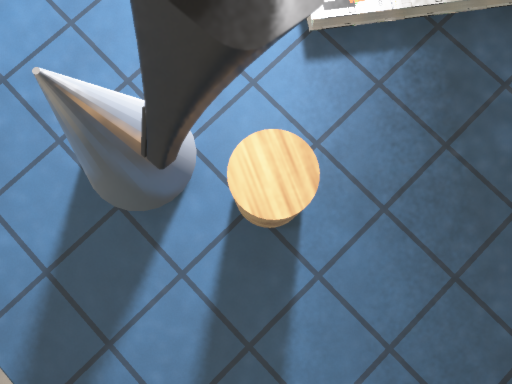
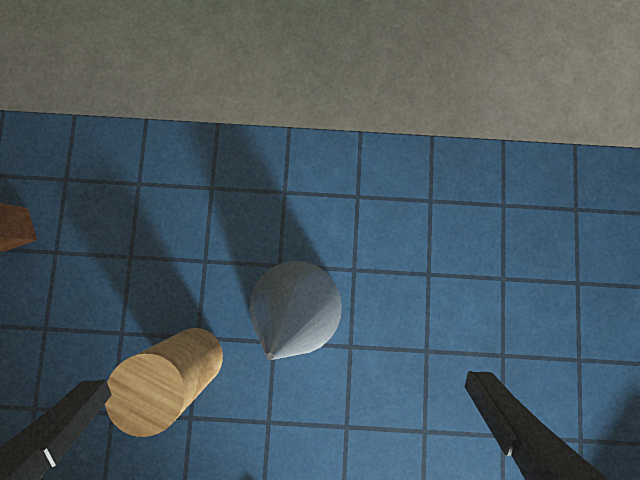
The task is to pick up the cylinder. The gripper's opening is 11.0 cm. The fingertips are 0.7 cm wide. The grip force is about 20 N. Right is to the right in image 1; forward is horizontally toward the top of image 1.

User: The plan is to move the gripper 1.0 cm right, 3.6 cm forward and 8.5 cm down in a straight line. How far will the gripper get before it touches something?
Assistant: All the way
